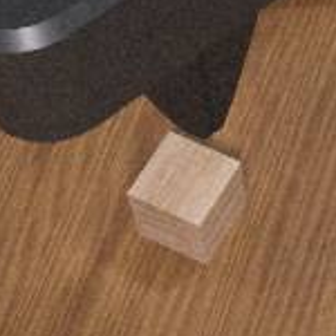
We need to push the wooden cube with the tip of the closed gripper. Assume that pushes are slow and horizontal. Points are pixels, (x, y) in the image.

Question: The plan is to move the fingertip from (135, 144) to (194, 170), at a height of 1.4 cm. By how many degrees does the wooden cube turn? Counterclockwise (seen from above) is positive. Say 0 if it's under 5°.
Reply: -26
